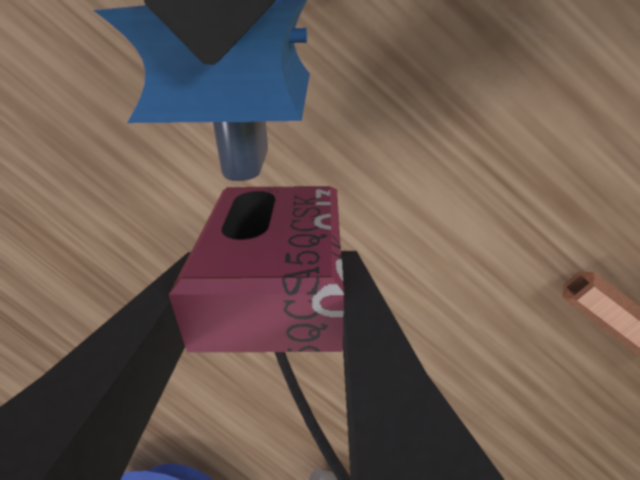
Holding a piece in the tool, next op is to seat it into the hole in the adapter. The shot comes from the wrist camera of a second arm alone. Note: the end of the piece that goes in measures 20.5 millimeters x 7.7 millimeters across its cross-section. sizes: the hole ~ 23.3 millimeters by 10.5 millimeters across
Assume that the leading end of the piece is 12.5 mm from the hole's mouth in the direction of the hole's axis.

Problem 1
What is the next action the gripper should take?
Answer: It's lined up and straight, so push it straight in.
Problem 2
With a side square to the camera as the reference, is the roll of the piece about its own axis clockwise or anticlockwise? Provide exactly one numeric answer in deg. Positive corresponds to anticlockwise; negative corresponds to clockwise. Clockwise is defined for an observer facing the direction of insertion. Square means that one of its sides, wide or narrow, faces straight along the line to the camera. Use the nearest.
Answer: -13
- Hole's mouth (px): [250, 212]
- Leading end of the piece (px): [247, 162]
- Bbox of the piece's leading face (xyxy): [223, 146, 267, 181]
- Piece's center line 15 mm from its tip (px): [237, 88]
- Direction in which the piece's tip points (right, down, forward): [0.01, 0.83, 0.56]
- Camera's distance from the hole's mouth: 9.0 cm
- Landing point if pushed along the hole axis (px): [253, 212]
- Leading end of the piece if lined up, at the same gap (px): [243, 162]
